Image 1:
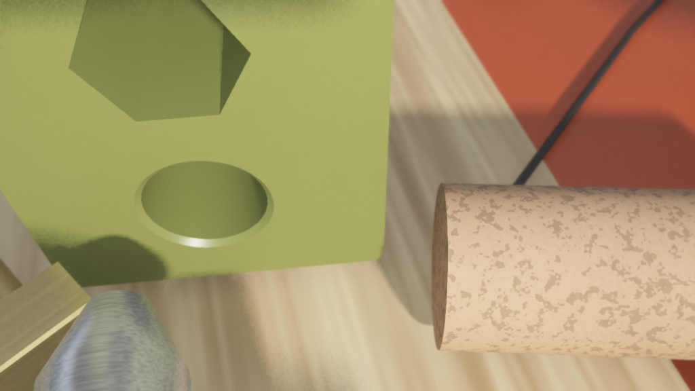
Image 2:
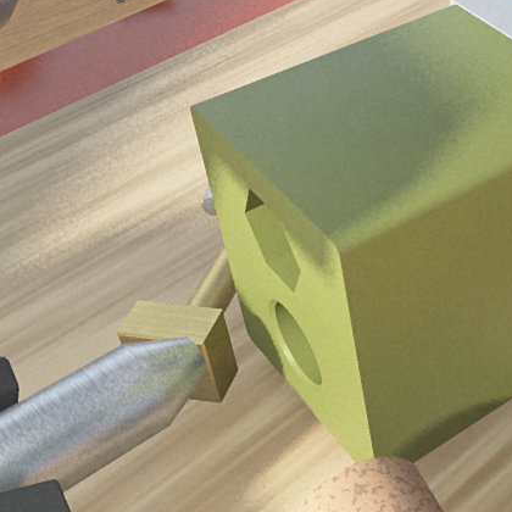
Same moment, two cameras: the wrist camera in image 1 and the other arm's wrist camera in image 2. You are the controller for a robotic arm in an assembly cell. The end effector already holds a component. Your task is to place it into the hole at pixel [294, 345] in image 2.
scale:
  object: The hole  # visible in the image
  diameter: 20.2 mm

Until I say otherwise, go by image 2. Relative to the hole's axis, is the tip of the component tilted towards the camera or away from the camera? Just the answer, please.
Away
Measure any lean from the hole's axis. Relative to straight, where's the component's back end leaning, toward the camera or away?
It's leaning toward the camera.
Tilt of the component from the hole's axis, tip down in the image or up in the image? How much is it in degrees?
4° up
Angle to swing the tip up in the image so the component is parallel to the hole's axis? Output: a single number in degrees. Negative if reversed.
-4
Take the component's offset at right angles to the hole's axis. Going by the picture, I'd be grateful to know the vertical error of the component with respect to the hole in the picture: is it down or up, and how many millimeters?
Up, 8.1 mm
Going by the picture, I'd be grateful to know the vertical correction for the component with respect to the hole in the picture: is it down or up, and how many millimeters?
Down, 8.1 mm
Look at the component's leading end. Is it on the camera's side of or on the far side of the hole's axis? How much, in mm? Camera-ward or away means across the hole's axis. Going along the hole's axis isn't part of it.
8.6 mm to the far side
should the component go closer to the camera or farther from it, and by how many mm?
closer to the camera, 8.6 mm
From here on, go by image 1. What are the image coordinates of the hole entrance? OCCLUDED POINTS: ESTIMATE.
(205, 207)
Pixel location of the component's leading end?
(118, 307)
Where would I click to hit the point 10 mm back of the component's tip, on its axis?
(115, 371)
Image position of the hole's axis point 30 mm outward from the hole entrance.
(195, 383)
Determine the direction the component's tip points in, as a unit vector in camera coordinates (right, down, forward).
[-0.18, -0.75, 0.63]
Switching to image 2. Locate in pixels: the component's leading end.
(196, 354)
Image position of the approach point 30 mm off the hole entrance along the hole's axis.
(159, 418)
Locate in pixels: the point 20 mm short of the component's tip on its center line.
(106, 408)
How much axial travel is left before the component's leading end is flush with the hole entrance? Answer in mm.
17.0 mm
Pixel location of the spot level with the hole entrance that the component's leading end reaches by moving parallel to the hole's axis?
(268, 317)
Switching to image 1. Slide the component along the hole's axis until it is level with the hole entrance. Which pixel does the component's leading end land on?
(132, 215)
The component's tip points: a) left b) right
a
